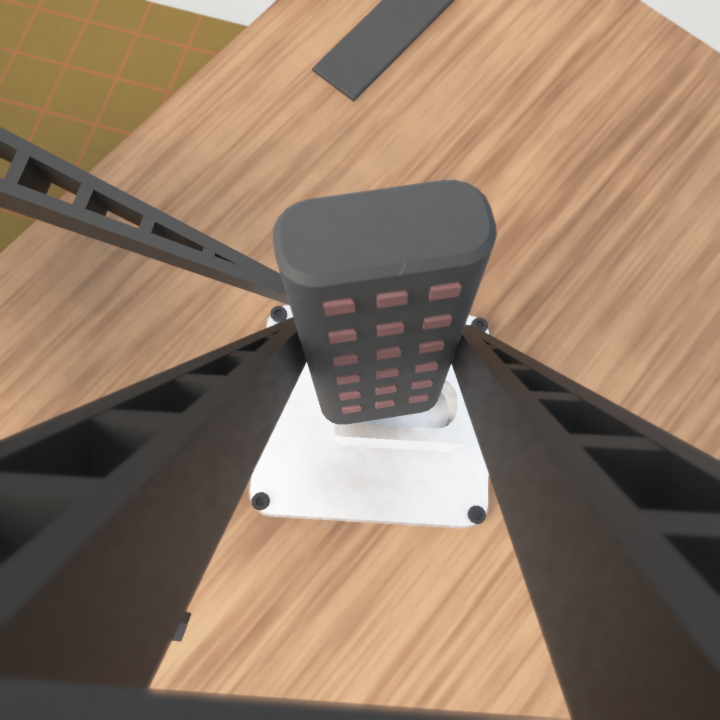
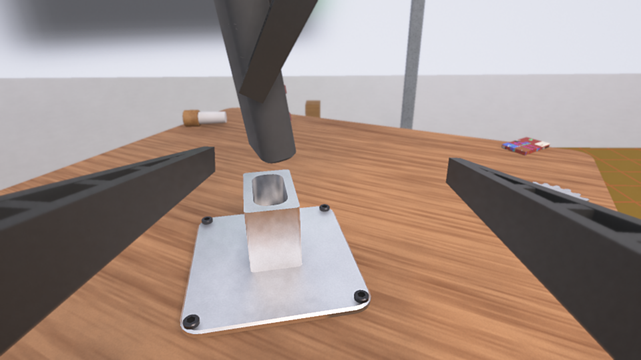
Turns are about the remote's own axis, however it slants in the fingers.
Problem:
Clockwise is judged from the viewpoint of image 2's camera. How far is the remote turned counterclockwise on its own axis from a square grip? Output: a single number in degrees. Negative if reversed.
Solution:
12

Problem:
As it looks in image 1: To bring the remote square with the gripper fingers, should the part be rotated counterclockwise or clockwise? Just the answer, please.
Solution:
Clockwise
